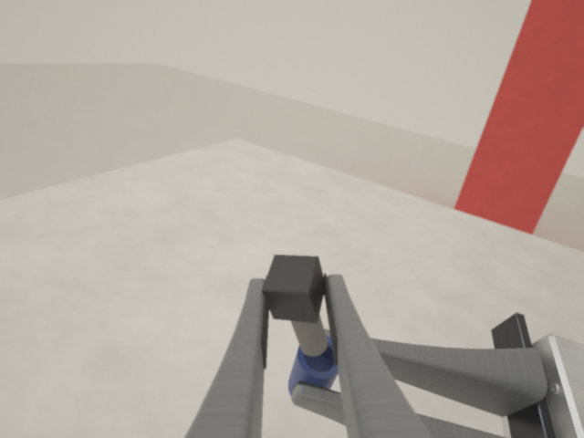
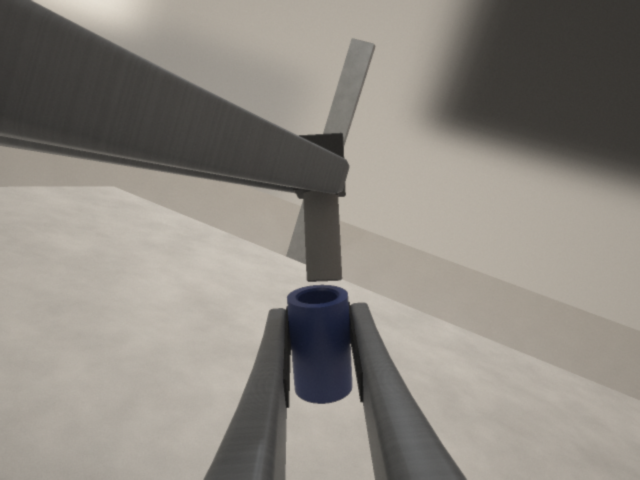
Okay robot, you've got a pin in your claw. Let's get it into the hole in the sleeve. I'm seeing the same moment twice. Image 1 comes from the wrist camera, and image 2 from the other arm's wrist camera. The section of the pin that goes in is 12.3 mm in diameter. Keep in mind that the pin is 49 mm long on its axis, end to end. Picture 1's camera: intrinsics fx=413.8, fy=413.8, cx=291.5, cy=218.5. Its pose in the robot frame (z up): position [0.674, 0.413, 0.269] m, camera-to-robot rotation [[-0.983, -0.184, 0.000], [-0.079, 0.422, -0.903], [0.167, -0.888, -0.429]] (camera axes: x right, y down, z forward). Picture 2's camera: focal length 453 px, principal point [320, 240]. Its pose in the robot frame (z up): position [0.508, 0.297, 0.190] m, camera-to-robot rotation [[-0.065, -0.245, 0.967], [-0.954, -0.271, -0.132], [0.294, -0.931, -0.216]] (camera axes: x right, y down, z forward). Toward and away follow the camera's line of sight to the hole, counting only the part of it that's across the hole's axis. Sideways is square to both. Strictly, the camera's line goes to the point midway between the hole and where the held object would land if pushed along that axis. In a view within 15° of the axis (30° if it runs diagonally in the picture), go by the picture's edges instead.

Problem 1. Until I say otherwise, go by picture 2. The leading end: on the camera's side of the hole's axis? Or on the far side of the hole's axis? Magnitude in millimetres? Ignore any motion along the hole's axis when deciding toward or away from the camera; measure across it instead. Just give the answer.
3.9 mm to the far side

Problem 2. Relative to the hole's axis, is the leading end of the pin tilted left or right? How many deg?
1° left

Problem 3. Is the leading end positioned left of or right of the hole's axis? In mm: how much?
2.7 mm right

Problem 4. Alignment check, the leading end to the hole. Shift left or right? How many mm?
2.7 mm left

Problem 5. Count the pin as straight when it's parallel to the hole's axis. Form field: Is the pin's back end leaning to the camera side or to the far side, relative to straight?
The back end leans 20° to the far side.

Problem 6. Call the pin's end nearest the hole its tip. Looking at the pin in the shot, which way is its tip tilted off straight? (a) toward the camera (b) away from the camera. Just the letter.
a
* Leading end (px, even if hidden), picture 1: [313, 344]
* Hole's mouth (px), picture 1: [320, 355]
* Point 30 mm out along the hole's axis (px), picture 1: [334, 321]
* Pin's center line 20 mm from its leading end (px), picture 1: [305, 318]
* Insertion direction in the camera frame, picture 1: [-0.13, 0.68, 0.72]
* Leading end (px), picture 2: [324, 281]
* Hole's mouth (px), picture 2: [317, 295]
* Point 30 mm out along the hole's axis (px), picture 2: [311, 207]
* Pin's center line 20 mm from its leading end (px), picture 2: [321, 223]
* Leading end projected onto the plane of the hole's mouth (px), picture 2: [325, 290]
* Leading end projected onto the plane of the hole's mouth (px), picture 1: [312, 347]
